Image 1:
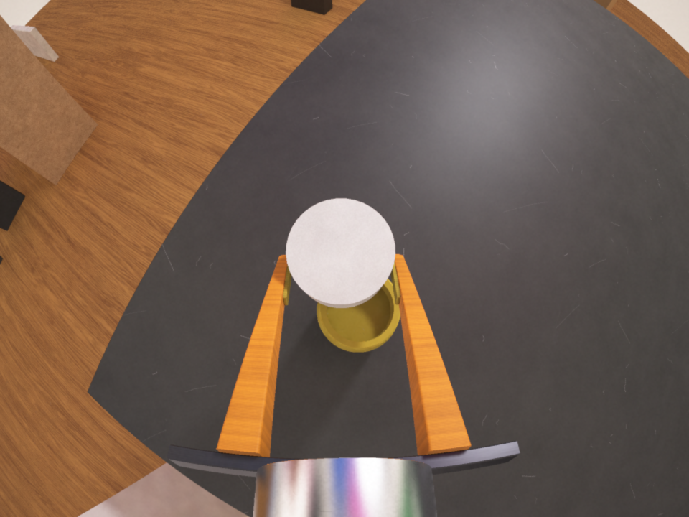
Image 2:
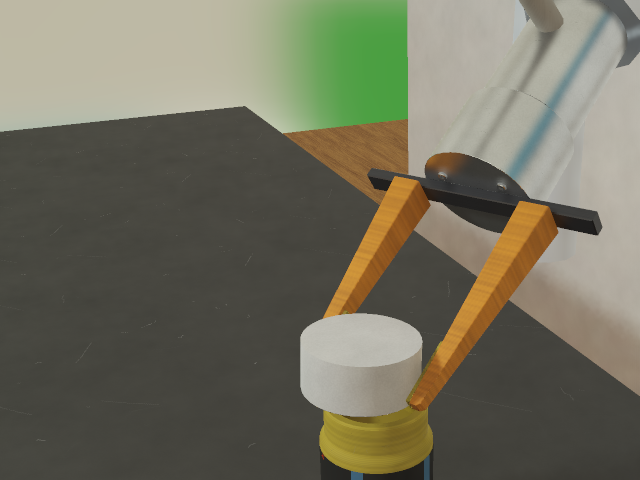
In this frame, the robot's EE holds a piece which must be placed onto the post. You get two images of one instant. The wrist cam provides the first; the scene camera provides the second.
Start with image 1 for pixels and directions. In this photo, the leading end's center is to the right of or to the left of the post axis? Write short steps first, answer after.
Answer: Leading end at (341, 259), post at (360, 307)
Gap along the axis ≈ 22.8 mm
Pushed straight on, it lands at (341, 268)
Its miss has a component of 19.0 px to the left
Scale that way ≈ 1.62 px/mm
Offset = 19.0 / 1.62 = 11.7 mm
Answer: Left

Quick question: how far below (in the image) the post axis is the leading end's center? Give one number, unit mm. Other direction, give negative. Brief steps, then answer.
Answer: Leading end at (341, 259), post at (360, 307)
Gap along the axis ≈ 22.8 mm
Pushed straight on, it lands at (341, 268)
Its miss has a component of 39.4 px toward the top of the picture
Scale that way ≈ 1.6 px/mm
Offset = 39.4 / 1.6 = 24.6 mm
Answer: -24.6

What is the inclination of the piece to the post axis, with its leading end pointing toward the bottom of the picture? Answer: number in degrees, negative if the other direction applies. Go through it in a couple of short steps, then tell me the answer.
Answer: Leading end at (341, 259)
20 mm back along its center line: (340, 251)
If it were straight, that would be at (341, 250)
The difference has a component of 1.0 px toward the bottom of the picture
At about 1.92 px/mm, that's 1.0 / 1.92 = 0.5 mm
Its top leans asin(0.5 / 20) = 1° that way, so its leading end points toward the top of the picture
Answer: -1
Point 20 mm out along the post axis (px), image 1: (362, 304)
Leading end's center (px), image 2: (360, 386)
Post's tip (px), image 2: (375, 401)
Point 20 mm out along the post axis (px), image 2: (374, 364)
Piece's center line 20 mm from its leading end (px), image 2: (361, 346)
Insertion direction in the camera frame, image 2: [0.04, 0.94, 0.34]
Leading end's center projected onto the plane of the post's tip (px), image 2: (361, 430)

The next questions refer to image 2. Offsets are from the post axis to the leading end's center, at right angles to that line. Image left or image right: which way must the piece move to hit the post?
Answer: Image right

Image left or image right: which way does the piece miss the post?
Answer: Image left

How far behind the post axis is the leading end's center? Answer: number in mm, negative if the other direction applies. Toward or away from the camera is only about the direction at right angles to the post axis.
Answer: -26.5

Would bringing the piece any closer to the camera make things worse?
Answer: Yes
